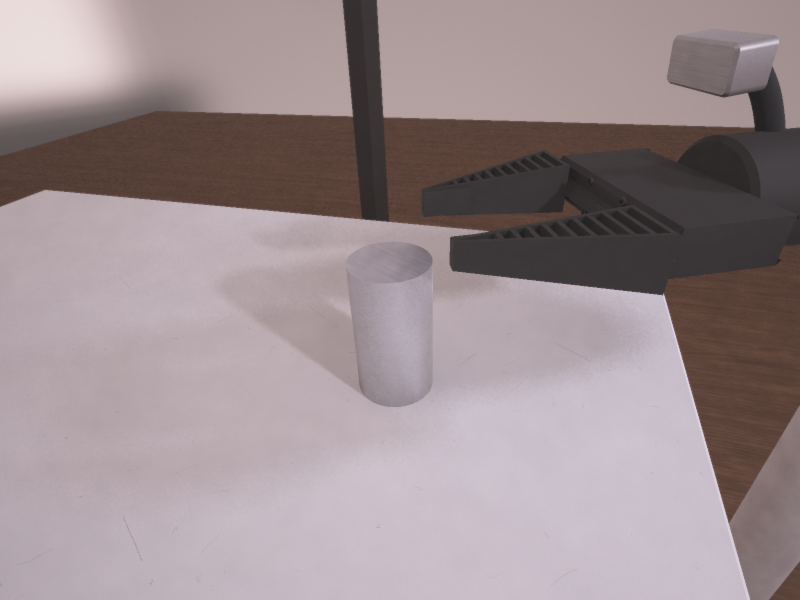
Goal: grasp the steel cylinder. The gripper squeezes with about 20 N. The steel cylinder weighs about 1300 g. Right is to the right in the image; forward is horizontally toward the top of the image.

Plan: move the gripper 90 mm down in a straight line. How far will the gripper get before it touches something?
About 75 mm
